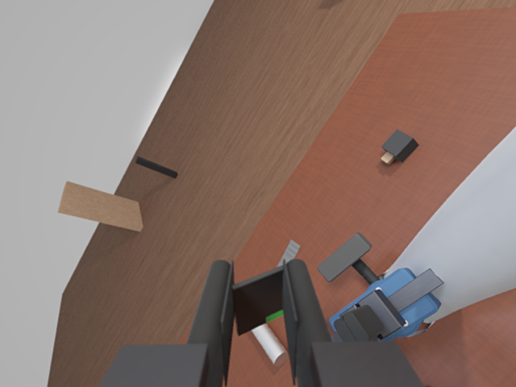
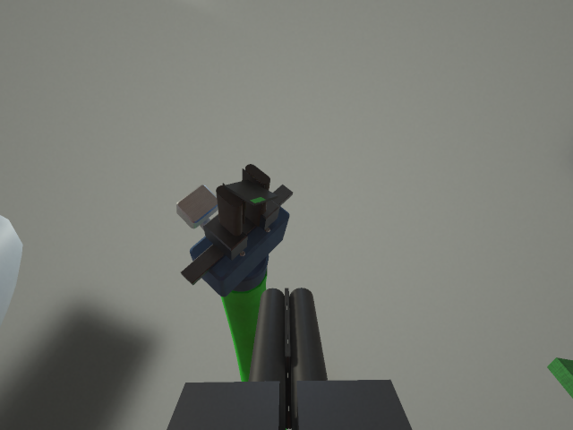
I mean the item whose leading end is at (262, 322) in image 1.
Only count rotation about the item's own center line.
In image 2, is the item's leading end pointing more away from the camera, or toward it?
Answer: Toward
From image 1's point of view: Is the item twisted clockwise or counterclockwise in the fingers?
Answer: Counterclockwise
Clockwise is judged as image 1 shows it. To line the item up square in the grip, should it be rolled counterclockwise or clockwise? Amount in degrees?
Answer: Clockwise, 25°
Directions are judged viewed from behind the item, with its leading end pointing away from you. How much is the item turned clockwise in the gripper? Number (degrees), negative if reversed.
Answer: -25
